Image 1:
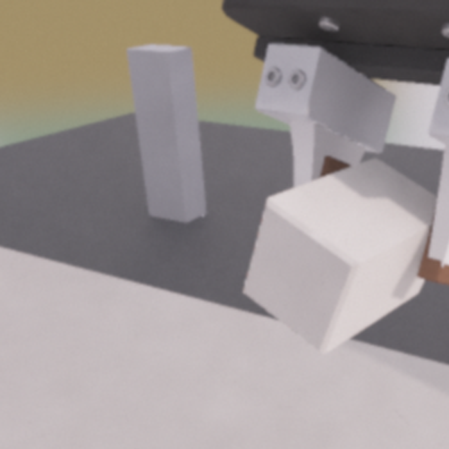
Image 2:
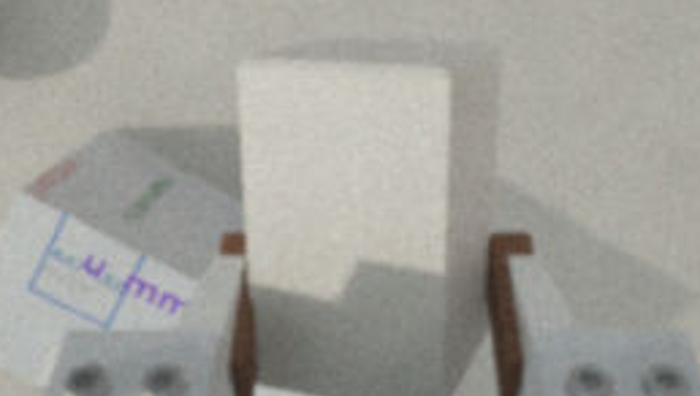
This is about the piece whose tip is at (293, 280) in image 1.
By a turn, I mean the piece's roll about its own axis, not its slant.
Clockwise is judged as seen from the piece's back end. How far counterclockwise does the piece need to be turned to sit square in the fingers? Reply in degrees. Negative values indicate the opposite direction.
-20
